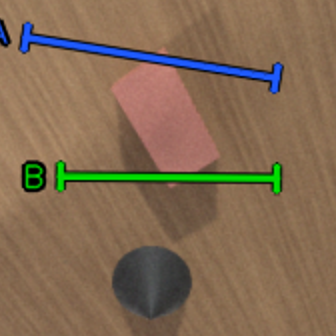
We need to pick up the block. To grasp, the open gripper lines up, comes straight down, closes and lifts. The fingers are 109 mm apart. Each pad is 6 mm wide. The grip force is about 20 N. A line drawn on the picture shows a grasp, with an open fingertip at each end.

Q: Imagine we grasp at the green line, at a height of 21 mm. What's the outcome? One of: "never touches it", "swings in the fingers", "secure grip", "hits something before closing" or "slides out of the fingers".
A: never touches it
